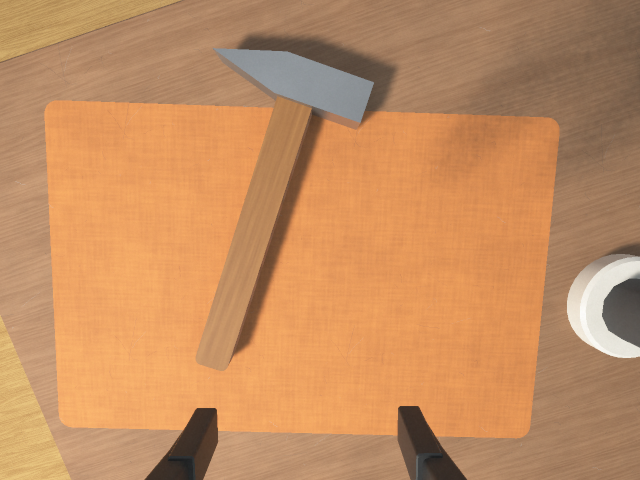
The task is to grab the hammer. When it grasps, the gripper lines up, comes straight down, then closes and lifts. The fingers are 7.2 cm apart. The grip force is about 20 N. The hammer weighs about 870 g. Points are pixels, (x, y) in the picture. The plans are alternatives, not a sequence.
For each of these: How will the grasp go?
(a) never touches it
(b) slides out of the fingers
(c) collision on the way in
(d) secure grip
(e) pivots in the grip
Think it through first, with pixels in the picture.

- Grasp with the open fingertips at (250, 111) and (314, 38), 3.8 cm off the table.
Way in: clear.
Between the pads: nothing. They close 0.6 cm short of it.
Answer: a

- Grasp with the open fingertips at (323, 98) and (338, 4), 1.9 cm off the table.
Way in: a finger hits the hammer at (331, 106).
Answer: c
